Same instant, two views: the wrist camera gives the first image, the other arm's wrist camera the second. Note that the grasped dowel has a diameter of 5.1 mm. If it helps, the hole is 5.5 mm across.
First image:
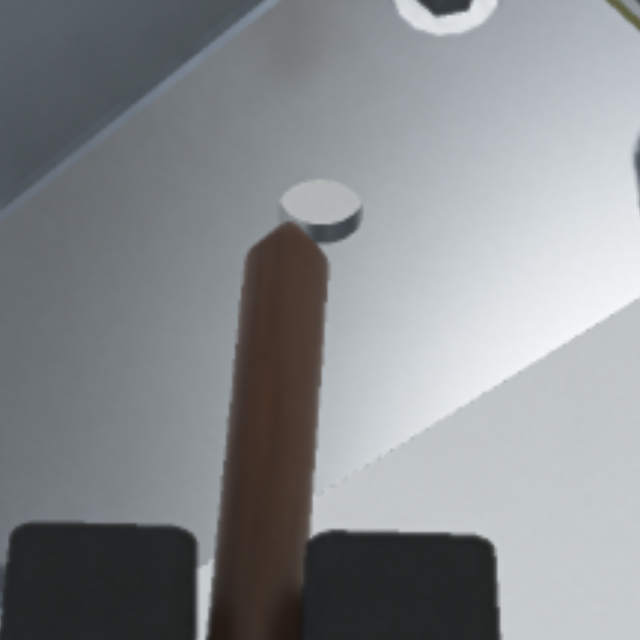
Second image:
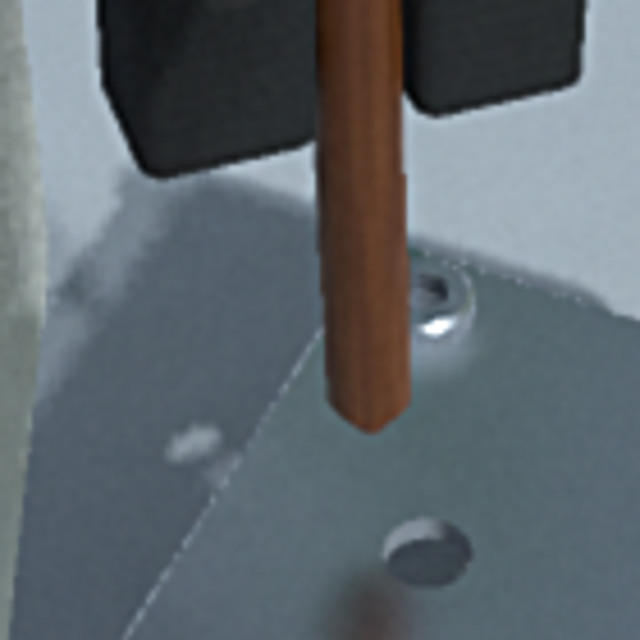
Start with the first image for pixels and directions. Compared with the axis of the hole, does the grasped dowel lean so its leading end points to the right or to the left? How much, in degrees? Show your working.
Leading end at (289, 230)
30 mm back along its center line: (255, 629)
If it were straight, that would be at (270, 625)
The difference has a component of 14.9 px to the left
At about 19.15 px/mm, that's 14.9 / 19.15 = 0.8 mm
Its back end leans asin(0.8 / 30) = 2° that way, so its leading end points to the right
=> right, 2°
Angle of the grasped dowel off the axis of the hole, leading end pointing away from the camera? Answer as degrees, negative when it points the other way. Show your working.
If it were straight, the grasped dowel would be seen about 43° from end-on
It's seen about 44° from end-on
Its back end leans 44 - 43 = 1° further from the camera, so its leading end points nearer to the camera
=> -1
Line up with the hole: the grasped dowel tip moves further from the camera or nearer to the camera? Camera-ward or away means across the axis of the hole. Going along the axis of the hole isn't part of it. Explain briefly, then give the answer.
The first image: leading end at (289, 230), hole at (320, 212)
The second image: leading end at (370, 425), hole at (427, 553)
Let g be the gap along the axis, d the offset away from the first image's camera, and s the offset to the right in the first image
s ≈ -1.9 mm
In the first image it looks 1.1 mm out along the axis: 0.67 g + 0.74 d + 0.01 s = 1.1
In the second image it looks 7.6 mm out along the axis: 0.64 g - 0.72 d + 0.27 s = 7.6
Solving: g = 7.1 mm, d = -4.9 mm
=> further
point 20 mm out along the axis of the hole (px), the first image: (311, 446)
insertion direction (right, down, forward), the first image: [0.08, -0.76, 0.65]
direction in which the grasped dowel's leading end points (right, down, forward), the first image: [0.10, -0.76, 0.64]
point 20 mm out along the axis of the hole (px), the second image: (429, 327)
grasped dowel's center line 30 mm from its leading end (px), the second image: (355, 62)
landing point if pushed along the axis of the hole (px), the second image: (371, 502)
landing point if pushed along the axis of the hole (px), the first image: (293, 152)
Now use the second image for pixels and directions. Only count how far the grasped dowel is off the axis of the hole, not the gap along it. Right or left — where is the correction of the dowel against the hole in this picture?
Right
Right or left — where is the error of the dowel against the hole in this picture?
Left
